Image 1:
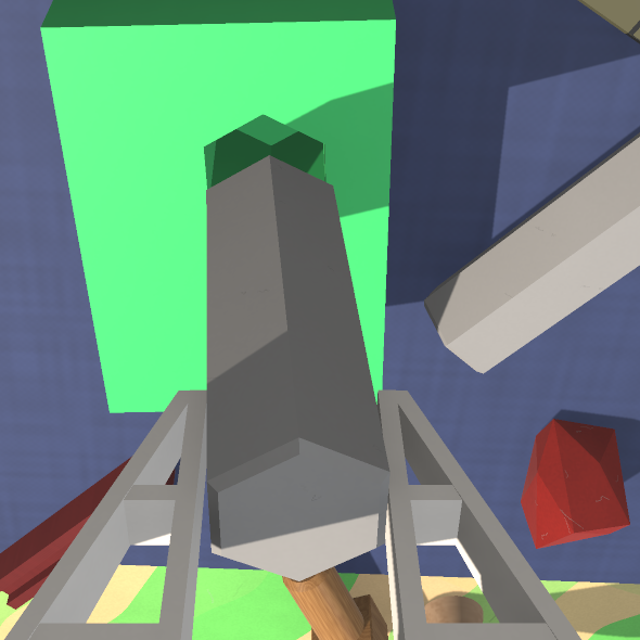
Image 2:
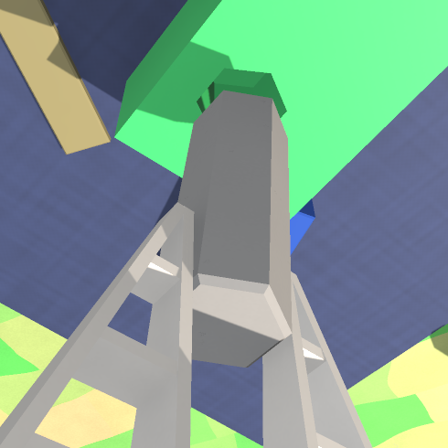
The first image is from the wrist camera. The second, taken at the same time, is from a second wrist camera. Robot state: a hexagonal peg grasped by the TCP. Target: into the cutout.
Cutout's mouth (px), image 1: (265, 175)
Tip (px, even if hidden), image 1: (270, 215)
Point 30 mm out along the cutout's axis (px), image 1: (262, 277)
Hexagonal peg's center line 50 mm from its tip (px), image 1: (289, 416)
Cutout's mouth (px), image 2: (242, 106)
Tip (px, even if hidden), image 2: (241, 128)
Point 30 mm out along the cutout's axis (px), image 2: (246, 170)
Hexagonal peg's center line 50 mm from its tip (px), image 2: (229, 259)
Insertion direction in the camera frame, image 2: [-0.02, -0.57, 0.82]
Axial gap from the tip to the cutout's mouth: 12.4 mm
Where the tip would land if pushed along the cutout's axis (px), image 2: (239, 103)
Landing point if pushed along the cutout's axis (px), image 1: (271, 176)
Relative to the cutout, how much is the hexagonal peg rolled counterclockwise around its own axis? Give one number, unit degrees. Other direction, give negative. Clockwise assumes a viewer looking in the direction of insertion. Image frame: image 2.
-1
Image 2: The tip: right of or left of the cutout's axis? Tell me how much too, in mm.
Left, 0.6 mm
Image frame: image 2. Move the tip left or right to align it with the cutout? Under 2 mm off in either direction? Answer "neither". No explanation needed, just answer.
neither
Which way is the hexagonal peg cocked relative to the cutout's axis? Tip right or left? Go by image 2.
Right
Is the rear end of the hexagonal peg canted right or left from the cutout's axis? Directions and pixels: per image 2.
Left
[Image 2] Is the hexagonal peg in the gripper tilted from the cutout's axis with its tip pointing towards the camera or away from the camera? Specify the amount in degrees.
Away, 1°
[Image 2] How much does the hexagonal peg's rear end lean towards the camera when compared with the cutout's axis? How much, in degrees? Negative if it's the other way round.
+1
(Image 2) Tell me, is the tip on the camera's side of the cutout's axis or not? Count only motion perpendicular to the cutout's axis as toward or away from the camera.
Yes
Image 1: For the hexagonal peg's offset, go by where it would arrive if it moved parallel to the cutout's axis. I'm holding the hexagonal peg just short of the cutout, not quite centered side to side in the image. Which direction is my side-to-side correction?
Leftward.
